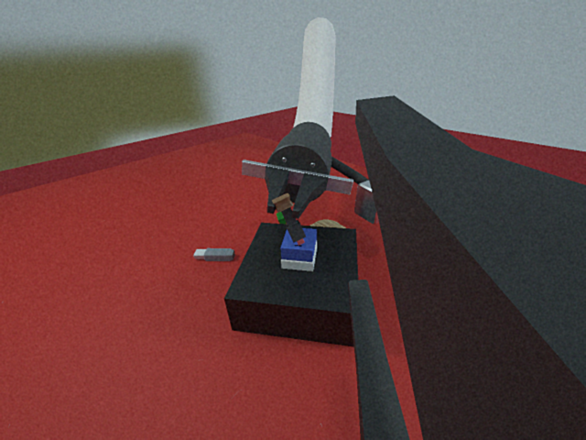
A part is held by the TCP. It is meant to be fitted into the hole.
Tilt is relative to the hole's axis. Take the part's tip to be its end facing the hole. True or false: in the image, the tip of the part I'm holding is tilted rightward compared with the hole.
True
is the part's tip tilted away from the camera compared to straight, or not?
no
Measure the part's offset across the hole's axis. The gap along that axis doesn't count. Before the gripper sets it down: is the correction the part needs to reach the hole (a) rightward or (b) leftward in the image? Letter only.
b
